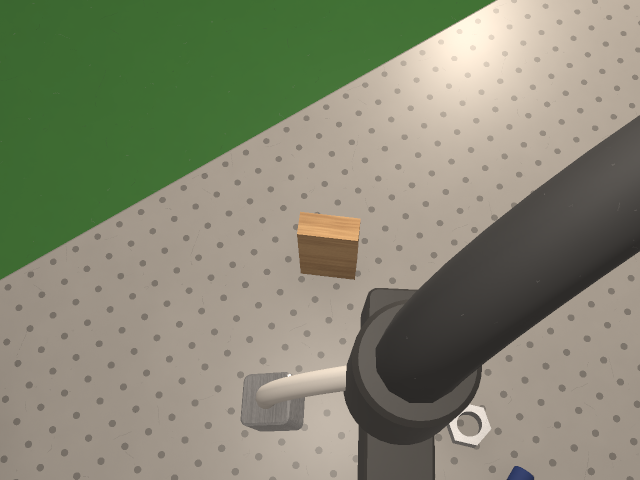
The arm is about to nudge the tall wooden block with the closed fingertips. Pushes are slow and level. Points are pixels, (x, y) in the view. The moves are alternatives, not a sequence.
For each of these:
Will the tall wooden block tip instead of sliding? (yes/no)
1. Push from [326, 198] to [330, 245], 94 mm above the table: yes
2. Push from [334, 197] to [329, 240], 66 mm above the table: yes
